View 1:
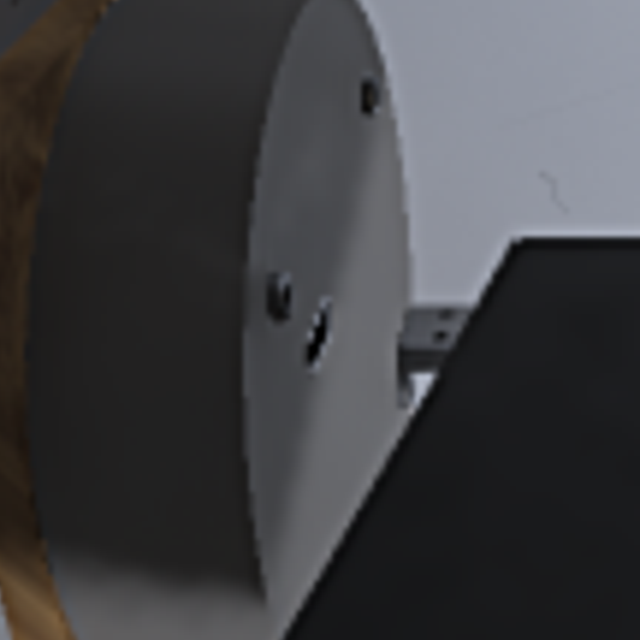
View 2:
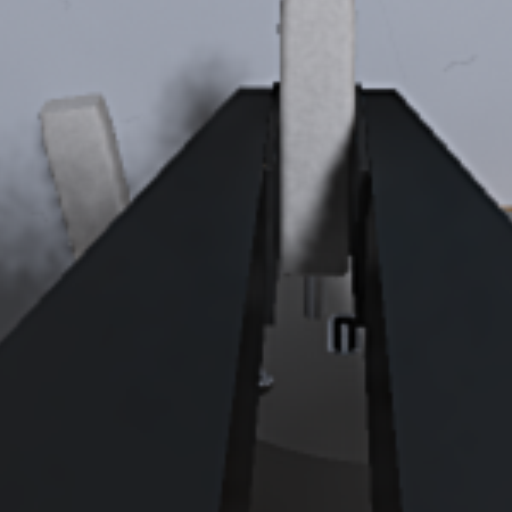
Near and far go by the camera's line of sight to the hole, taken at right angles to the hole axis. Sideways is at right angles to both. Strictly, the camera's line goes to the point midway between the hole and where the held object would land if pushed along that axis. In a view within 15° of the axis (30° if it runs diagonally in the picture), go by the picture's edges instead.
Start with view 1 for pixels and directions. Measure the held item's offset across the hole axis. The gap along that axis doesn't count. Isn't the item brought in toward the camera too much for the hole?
Yes
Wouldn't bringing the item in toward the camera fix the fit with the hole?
No
